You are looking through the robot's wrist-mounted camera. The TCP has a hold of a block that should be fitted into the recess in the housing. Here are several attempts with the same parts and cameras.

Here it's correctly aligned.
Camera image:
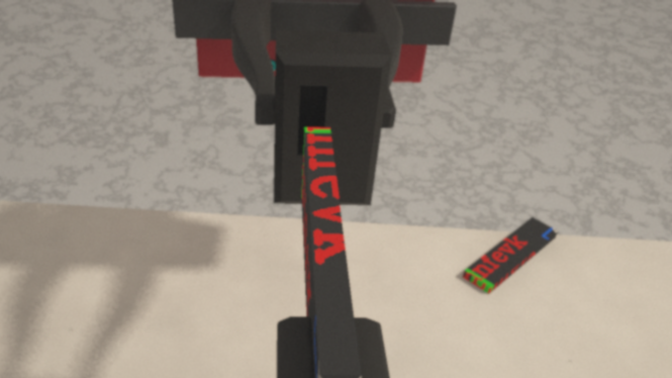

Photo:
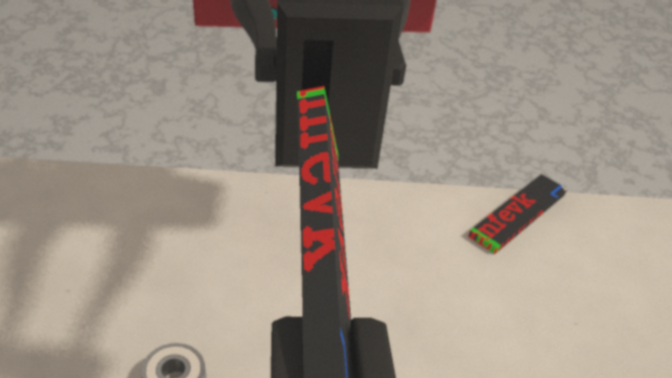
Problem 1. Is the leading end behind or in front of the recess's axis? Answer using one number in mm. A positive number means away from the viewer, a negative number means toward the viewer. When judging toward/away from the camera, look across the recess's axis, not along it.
1
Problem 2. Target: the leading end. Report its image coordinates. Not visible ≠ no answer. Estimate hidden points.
(318, 121)
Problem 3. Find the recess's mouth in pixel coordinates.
(316, 80)
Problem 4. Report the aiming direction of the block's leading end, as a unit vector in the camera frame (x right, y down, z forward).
[-0.01, -0.79, 0.61]
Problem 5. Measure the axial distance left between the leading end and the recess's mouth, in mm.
19
